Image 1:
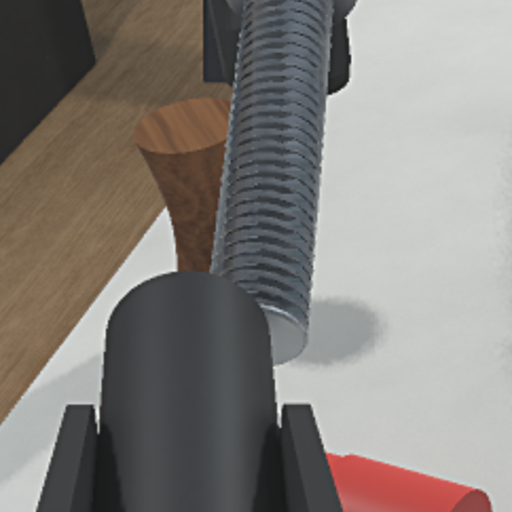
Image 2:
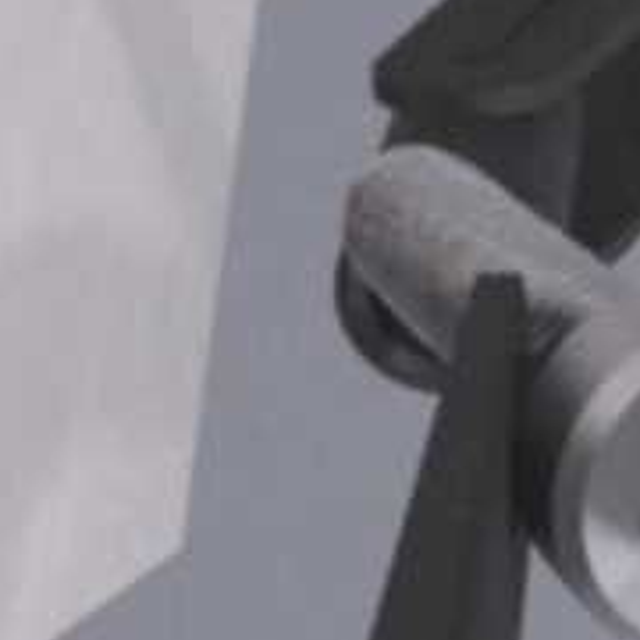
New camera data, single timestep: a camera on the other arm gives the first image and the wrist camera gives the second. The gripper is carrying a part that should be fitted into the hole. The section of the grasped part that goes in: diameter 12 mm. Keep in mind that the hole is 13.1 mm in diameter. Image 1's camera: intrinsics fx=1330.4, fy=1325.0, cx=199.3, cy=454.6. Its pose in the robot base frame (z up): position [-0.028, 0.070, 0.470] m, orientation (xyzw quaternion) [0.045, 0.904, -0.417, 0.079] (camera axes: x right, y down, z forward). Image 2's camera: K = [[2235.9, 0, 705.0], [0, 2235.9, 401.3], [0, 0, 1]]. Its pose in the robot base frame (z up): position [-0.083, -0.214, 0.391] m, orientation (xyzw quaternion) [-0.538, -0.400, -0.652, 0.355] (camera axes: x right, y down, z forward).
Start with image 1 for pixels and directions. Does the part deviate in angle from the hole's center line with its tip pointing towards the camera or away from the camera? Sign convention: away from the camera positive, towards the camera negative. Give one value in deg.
20
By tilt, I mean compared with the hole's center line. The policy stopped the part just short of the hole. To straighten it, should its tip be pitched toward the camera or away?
Its tip should be pitched toward the camera.
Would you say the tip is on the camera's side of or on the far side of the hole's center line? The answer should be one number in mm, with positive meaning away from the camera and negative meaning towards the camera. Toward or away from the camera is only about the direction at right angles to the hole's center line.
2
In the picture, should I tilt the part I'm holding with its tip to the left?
No
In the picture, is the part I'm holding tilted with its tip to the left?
Yes
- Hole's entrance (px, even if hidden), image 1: (187, 341)
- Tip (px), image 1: (254, 340)
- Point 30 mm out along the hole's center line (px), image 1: (186, 207)
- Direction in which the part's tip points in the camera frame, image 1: [-0.10, 0.86, -0.50]
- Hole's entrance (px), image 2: (446, 293)
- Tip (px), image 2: (413, 218)
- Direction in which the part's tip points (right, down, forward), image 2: [-0.36, -0.29, 0.89]
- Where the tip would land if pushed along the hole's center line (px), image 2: (417, 206)
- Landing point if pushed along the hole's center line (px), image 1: (255, 354)
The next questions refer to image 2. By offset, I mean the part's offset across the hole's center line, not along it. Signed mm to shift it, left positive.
-4 mm
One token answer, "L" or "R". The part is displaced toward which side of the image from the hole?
L
